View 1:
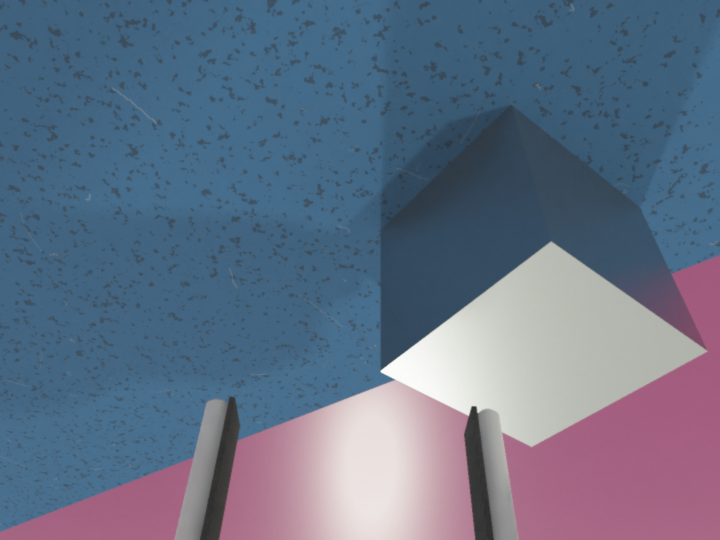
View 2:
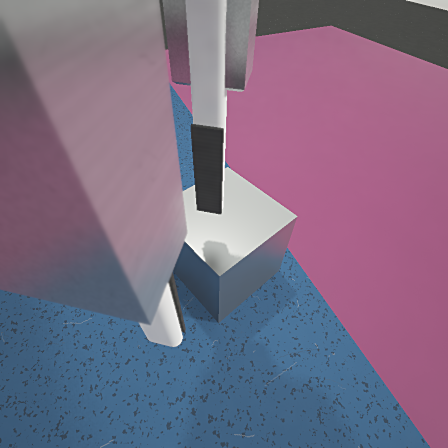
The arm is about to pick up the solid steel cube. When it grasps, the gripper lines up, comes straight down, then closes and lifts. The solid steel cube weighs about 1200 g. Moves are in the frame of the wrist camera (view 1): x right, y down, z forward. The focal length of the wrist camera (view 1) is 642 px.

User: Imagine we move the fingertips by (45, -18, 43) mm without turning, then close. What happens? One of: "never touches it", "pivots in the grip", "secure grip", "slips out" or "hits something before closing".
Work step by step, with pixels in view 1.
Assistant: Open fingertips: (427, 313) and (601, 320)
Their height above the table: 28 mm
Way in: a finger hits the solid steel cube at (637, 383).
Answer: hits something before closing

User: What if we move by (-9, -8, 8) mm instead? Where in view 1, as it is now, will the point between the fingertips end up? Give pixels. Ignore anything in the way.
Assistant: (314, 371)

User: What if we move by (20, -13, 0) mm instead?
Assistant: (447, 354)

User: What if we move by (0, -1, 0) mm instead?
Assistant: (352, 408)

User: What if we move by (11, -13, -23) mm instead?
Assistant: (410, 373)
